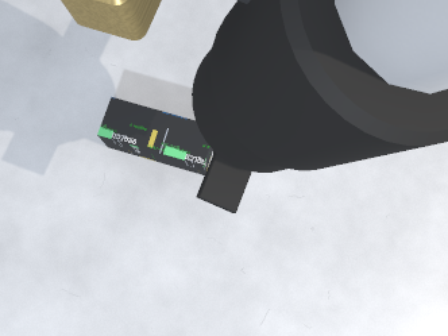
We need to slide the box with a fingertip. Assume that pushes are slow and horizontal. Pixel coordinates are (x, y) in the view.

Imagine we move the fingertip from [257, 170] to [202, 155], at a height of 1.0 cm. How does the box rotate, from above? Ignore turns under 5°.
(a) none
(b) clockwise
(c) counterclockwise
a
